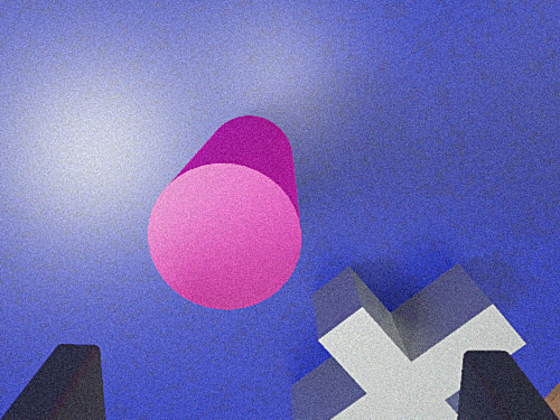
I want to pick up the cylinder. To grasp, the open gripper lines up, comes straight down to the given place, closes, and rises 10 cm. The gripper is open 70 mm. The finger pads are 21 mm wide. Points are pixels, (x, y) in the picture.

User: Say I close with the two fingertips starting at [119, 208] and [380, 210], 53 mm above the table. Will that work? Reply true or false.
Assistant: true
